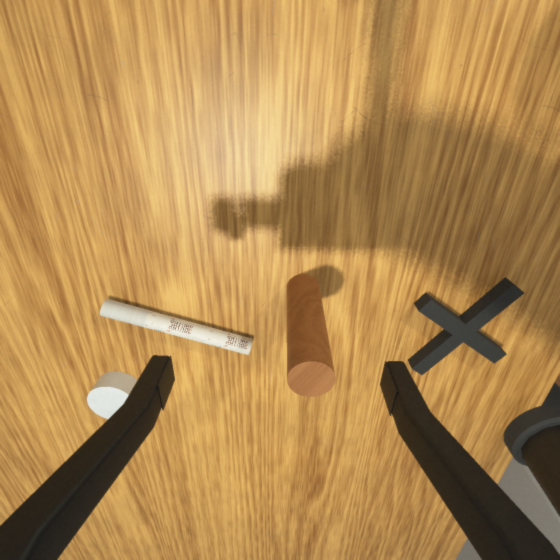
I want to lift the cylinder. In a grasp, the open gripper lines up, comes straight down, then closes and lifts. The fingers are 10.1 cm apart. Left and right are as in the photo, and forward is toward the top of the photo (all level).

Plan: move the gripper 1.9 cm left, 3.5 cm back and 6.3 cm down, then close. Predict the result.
A finger hits the cylinder on the way in.
